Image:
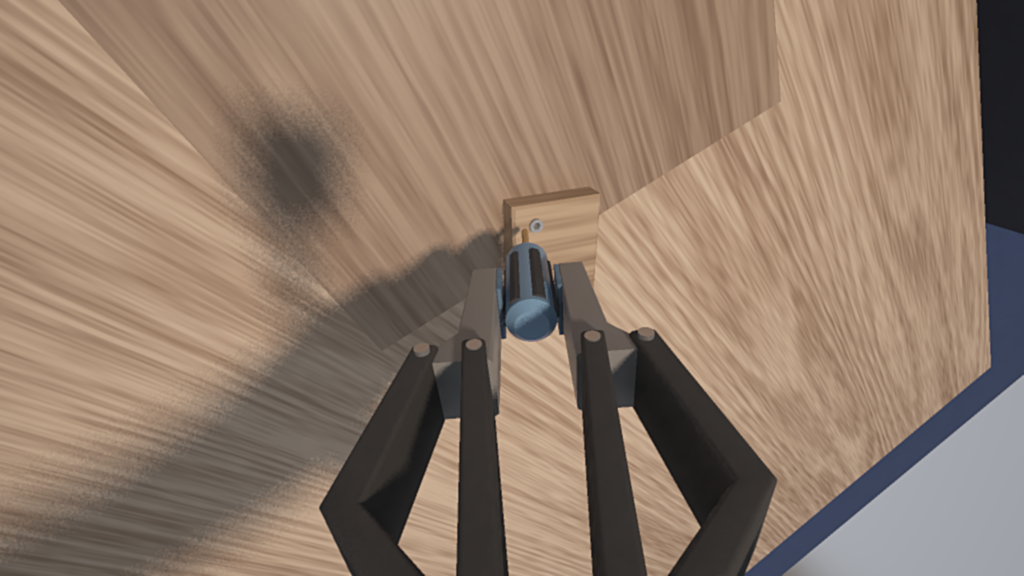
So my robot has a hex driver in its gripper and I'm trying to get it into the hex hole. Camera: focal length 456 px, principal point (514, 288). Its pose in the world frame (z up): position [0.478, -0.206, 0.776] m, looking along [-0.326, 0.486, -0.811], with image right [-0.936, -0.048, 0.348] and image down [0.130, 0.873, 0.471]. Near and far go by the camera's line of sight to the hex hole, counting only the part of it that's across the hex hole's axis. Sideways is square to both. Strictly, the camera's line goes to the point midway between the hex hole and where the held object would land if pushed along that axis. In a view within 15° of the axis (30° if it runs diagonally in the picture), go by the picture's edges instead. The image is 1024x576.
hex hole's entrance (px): (536, 226)
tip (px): (524, 231)
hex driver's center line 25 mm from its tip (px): (526, 253)
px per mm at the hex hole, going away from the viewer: 1.6
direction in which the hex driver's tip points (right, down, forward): [-0.01, -0.51, 0.86]
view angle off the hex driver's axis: 23°
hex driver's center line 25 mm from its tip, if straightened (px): (544, 251)
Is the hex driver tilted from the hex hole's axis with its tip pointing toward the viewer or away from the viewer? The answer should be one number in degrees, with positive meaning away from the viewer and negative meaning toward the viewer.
14
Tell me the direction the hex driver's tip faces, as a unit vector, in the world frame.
[-0.34, -0.02, -0.94]
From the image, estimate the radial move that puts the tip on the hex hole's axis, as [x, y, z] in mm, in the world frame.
[-10.2, 1.4, 0.0]
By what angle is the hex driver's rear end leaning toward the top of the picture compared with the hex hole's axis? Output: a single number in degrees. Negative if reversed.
-15
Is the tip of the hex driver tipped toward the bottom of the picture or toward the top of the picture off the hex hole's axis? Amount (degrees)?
15° up
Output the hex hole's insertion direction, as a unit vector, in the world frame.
[0.00, 0.00, -1.00]
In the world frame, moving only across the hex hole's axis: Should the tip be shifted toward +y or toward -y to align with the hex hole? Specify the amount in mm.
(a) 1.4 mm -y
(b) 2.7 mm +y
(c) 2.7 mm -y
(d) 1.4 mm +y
d
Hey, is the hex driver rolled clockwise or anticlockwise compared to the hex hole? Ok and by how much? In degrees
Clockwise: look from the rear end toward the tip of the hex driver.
Can't tell exactly from this view: somewhere between 27° clockwise and 15° anticlockwise. I'd look again from closer, or from another side.
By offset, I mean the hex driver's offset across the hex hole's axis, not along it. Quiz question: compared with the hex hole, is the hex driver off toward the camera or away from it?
Toward it
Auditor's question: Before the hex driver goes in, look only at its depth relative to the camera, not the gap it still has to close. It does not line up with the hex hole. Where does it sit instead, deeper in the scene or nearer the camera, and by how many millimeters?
Nearer the camera, 8.2 mm
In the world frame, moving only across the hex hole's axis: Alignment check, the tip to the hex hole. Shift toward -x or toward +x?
-x
